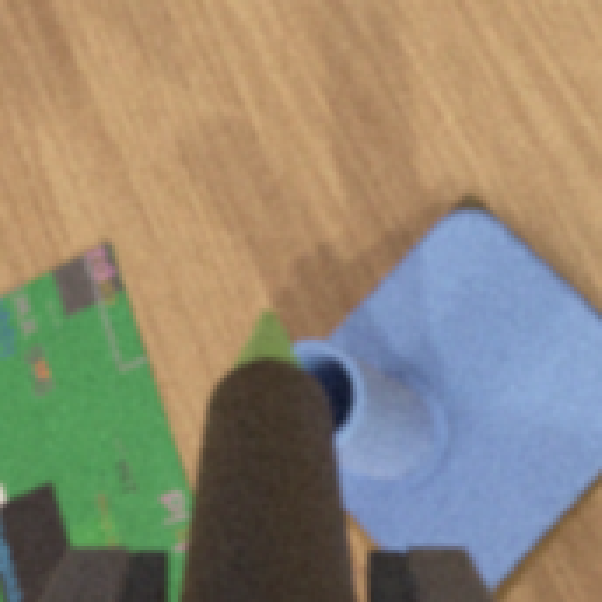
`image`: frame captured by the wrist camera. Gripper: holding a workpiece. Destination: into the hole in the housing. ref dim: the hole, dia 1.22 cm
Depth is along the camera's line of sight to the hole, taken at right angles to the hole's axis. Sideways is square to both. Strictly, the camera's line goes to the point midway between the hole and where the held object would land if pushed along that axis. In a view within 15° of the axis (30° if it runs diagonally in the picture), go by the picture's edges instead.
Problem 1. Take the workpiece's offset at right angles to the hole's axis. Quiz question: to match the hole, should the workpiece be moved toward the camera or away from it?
Toward it

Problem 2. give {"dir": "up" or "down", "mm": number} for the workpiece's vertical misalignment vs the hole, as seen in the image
{"dir": "up", "mm": 6}

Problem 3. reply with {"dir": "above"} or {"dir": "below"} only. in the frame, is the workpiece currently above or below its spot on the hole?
{"dir": "above"}

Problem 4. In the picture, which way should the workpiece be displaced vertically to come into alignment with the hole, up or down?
Down

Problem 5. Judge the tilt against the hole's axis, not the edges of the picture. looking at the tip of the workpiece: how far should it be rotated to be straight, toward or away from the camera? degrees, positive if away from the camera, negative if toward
-26°

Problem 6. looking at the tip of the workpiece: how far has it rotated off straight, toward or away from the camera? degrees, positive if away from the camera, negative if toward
+26°

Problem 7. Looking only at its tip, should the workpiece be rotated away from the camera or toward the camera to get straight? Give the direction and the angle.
Toward the camera, 26°

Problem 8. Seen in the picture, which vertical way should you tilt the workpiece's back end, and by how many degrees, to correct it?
Up, 13°
